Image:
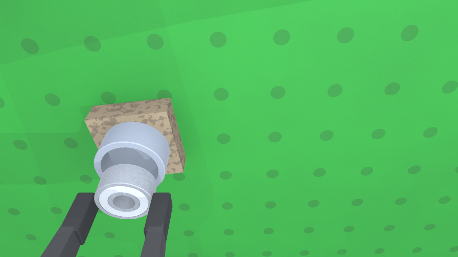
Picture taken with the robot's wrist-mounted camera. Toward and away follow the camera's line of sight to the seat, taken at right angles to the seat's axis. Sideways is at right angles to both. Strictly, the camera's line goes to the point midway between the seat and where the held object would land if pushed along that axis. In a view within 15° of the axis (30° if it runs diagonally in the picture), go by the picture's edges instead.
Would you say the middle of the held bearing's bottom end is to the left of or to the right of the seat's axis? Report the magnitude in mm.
right, 1.7 mm

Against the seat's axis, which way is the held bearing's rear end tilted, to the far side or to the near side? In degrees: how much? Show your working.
If it were straight, the held bearing would be seen about 48° from end-on
It's seen about 50° from end-on
Its rear end leans 50 - 48 = 2° to the far side, so its leading end points to the near side
=> far side, 2°

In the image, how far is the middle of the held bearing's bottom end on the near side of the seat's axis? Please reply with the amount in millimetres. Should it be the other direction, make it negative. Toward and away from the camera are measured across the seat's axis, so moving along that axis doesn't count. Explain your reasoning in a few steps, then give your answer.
Leading end at (129, 183), seat at (129, 169)
Gap along the axis ≈ 3.1 mm
Pushed straight in, it lands at (130, 178)
Its miss has a component of 8.5 px to the far side
Scale that way ≈ 1.52 px/mm
Offset = 8.5 / 1.52 = 5.6 mm
=> -5.6
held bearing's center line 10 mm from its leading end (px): (124, 200)
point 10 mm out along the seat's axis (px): (124, 185)
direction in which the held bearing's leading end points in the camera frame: [-0.04, -0.63, 0.78]
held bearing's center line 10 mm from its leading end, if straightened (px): (123, 200)
